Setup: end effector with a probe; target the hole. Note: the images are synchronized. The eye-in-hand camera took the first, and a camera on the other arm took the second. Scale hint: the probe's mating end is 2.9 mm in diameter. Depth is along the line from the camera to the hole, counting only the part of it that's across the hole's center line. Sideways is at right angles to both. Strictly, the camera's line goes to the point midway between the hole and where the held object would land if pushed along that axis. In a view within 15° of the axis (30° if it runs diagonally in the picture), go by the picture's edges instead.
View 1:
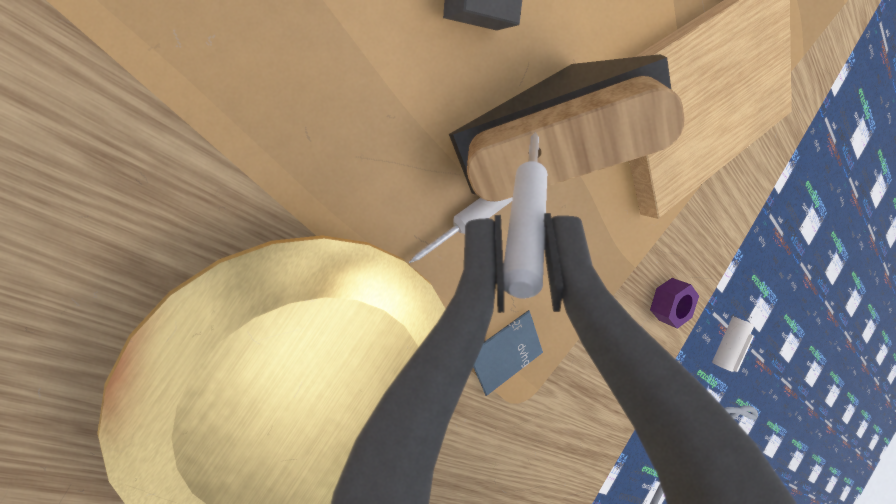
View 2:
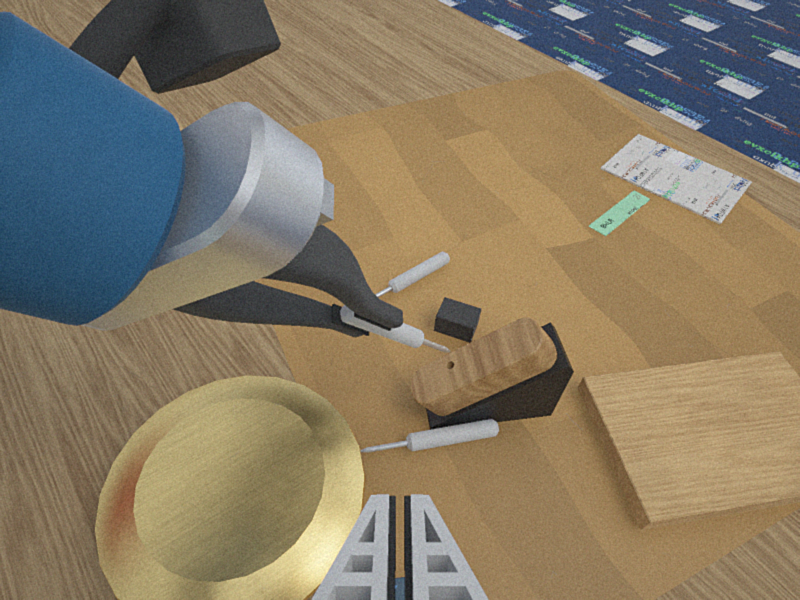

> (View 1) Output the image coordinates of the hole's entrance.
(535, 152)
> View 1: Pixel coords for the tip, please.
(535, 132)
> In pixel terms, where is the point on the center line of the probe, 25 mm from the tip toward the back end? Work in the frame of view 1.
(531, 169)
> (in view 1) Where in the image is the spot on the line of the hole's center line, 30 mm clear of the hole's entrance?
(544, 186)
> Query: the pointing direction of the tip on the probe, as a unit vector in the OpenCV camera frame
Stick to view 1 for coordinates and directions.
[0.18, -0.65, 0.73]
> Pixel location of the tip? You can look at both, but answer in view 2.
(450, 351)
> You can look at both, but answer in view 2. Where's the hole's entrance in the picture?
(450, 365)
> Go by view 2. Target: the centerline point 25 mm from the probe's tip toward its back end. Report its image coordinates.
(420, 340)
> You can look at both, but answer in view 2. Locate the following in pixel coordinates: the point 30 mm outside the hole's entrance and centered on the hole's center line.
(420, 341)
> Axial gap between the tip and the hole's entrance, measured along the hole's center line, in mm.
1 mm
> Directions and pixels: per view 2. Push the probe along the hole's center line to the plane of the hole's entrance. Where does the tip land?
(450, 352)
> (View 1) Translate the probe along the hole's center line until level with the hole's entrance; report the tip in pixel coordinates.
(535, 132)
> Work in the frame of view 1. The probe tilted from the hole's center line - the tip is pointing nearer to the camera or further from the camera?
Nearer
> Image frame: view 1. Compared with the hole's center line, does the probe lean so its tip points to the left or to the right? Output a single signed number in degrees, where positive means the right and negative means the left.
9
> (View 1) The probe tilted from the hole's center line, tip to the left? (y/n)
No
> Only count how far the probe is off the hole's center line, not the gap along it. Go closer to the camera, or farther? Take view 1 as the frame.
Farther.
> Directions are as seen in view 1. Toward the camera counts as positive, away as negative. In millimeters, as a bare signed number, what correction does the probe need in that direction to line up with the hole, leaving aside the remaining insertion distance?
-7
